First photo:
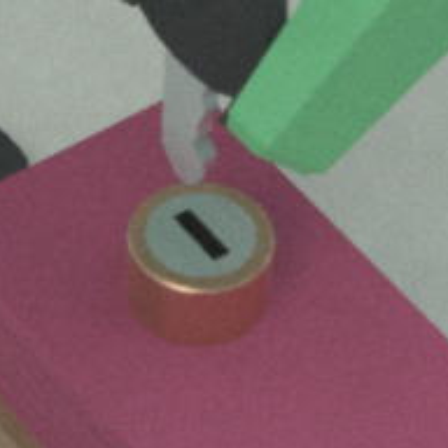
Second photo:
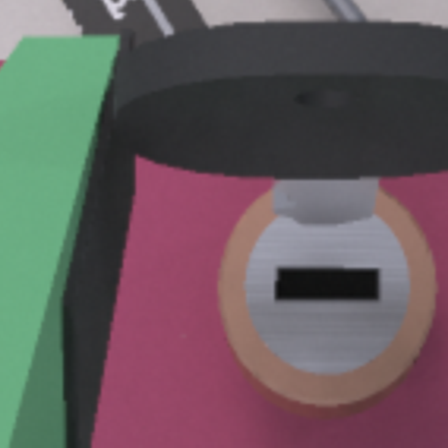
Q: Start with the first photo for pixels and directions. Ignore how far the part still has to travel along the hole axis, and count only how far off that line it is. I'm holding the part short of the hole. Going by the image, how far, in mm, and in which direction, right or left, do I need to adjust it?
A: 2.1 mm, right
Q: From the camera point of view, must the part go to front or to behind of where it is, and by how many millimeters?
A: To behind, 3.0 mm
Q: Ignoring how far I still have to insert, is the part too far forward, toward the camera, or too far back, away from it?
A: It's too far forward.
